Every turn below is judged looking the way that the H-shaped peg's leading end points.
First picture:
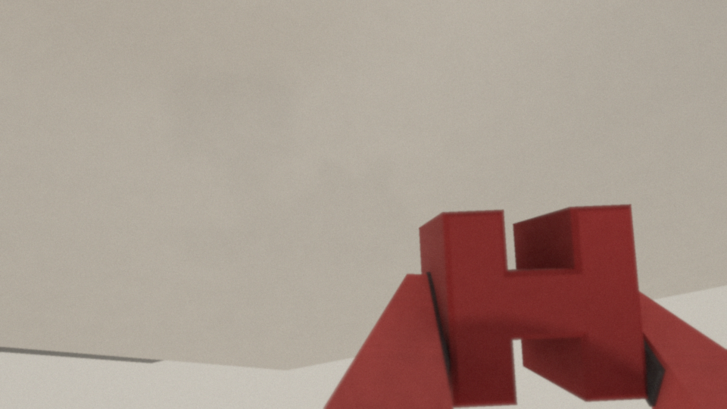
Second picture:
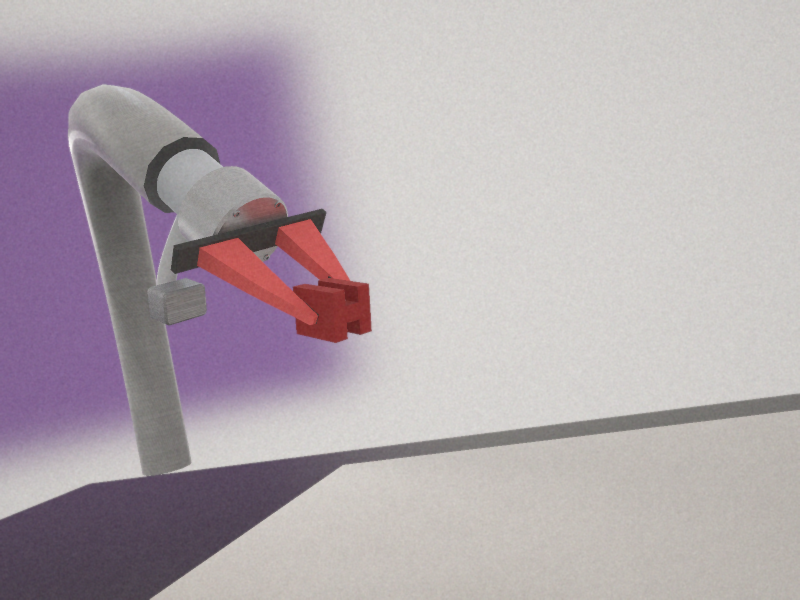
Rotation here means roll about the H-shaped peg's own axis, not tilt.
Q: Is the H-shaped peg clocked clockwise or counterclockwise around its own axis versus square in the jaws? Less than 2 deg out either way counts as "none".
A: Counterclockwise
